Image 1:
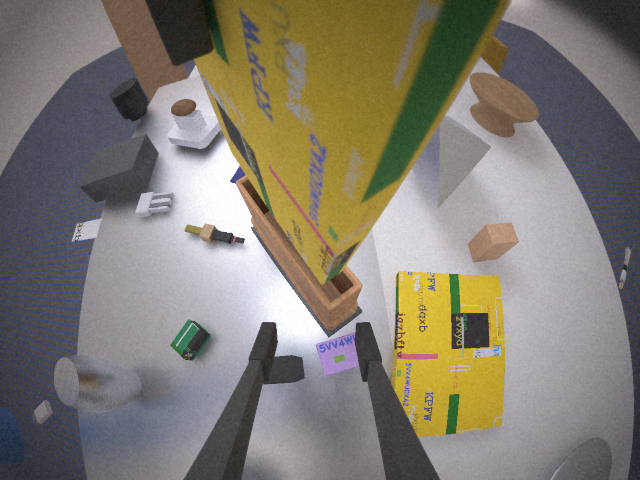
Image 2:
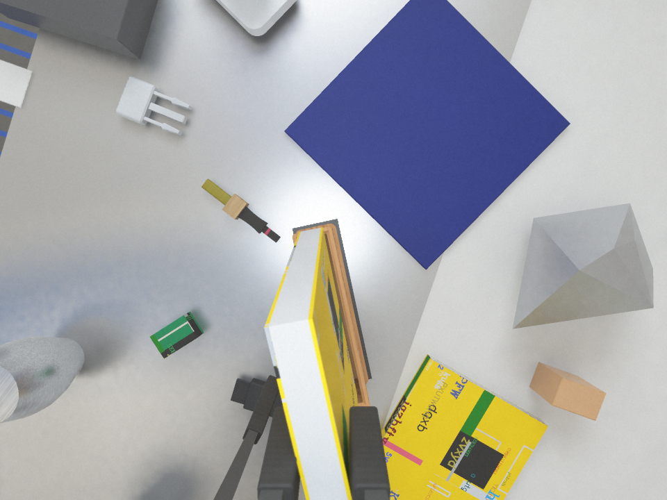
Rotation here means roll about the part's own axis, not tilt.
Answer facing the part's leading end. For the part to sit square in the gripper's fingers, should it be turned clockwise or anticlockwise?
Anticlockwise
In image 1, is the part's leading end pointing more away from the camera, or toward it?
Away
